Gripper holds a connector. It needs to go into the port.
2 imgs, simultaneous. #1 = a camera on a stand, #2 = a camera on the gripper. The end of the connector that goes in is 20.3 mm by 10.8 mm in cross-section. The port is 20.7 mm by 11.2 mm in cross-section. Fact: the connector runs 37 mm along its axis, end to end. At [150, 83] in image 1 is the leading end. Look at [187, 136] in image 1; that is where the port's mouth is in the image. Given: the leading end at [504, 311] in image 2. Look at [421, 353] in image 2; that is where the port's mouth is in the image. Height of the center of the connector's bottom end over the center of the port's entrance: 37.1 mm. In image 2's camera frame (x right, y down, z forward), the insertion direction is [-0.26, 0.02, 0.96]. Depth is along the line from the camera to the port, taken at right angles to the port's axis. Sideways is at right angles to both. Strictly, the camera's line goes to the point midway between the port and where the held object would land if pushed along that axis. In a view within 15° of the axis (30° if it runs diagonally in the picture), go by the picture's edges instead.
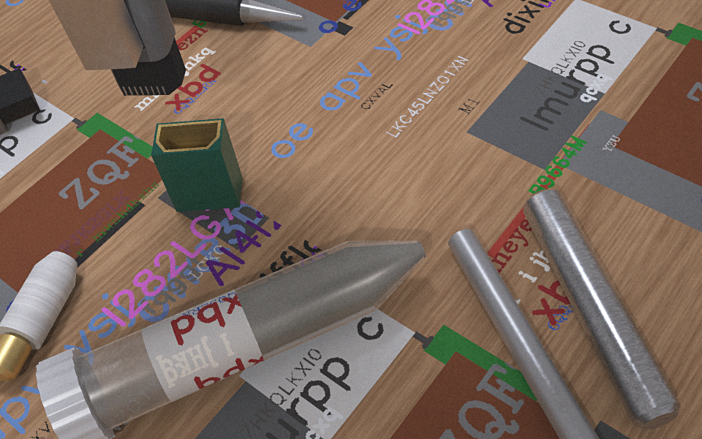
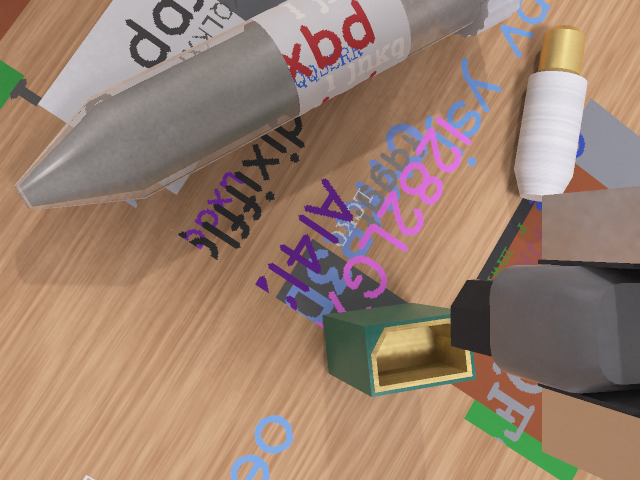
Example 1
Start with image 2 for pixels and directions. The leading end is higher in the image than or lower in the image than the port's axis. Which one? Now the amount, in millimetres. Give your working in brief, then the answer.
Leading end at [504, 311], port at [421, 353]
Gap along the axis ≈ 37.1 mm
Pushed straight in, it lands at [418, 299]
Its miss has a component of 52.1 px up in the image
Scale that way ≈ 4.63 px/mm
Offset = 52.1 / 4.63 = 11.3 mm
Answer: 11.3 mm higher
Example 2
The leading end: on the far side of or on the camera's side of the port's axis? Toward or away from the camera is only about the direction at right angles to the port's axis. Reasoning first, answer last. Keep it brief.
Image 2: leading end at [504, 311], port at [421, 353]
Image 1: leading end at [150, 83], port at [187, 136]
Let g be the gap along the axis, d the offset away from image 2's camera, and s the offset downward in image 2
s ≈ -11.2 mm
In image 2 it looks 11.3 mm out along the axis: 0.41 g + 0.91 d + 0.08 s = 11.3
In image 1 it looks 18.8 mm out along the axis: 0.71 g + 0.46 d + 0.54 s = 18.8
Solving: g = 37.2 mm, d = -3.3 mm
Answer: Camera's side
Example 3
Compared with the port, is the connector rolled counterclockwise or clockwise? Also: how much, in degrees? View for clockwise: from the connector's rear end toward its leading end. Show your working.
Across its leading end, its midline runs from [504, 279] to [505, 343]
Matched to the port, that would run from [501, 279] to [508, 343]
So it's rolled about 6° clockwise
Answer: 6 deg clockwise
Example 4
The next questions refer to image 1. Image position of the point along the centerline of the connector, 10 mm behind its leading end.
[140, 58]
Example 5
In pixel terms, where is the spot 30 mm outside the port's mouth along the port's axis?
[164, 73]
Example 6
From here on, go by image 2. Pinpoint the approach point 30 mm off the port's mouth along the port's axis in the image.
[488, 374]
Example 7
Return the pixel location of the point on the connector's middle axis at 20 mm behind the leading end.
[576, 321]
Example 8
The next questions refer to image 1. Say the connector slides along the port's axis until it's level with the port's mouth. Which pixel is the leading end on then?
[182, 161]
